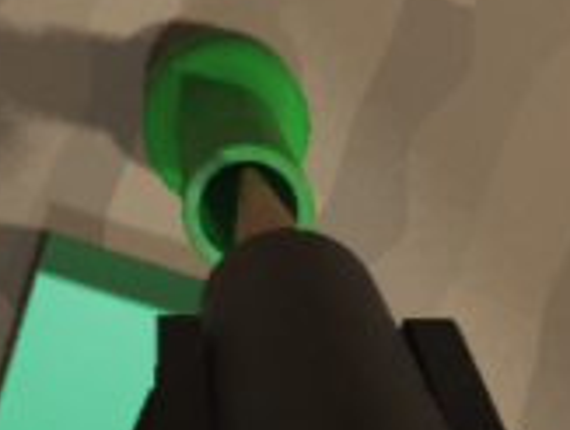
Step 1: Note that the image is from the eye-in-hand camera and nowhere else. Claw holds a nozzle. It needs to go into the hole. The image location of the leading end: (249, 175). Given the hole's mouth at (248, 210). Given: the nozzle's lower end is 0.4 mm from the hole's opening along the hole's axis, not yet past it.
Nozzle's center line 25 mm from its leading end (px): (268, 242)
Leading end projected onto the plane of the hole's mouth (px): (249, 174)

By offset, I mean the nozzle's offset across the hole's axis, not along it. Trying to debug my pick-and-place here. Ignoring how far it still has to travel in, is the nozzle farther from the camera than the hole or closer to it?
Closer

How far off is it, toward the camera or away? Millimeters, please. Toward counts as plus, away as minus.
+4.7 mm

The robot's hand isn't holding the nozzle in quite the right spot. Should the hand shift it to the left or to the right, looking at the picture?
It should shift it to the left.

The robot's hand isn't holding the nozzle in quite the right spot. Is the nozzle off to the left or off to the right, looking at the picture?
It's off to the right.

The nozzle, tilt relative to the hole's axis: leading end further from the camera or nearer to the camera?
Nearer

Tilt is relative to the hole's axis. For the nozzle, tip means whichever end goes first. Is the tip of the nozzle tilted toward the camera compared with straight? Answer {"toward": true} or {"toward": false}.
{"toward": true}
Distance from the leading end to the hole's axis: 4.9 mm
